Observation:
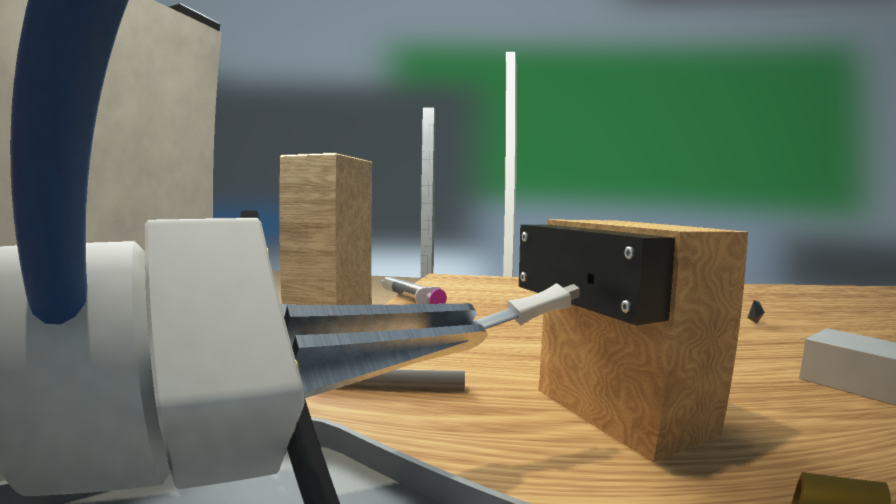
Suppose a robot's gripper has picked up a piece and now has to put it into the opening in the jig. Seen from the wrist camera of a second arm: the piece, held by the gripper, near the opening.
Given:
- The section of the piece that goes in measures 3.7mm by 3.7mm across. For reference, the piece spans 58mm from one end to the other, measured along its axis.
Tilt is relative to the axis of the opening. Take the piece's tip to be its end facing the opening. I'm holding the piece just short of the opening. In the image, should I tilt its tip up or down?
Down
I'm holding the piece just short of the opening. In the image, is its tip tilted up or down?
Up
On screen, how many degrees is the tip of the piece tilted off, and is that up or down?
13.9°, up
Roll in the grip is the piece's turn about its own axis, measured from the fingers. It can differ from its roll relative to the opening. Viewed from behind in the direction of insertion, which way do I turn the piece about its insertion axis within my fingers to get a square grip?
Clockwise
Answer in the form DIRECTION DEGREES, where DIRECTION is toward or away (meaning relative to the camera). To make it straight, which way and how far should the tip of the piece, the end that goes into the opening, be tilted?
away 7.3
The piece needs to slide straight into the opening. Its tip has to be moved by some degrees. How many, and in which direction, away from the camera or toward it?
7.3 degrees, away from the camera.
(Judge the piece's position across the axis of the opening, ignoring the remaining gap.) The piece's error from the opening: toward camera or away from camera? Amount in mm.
Away from camera, 1.0 mm.
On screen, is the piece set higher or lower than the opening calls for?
lower
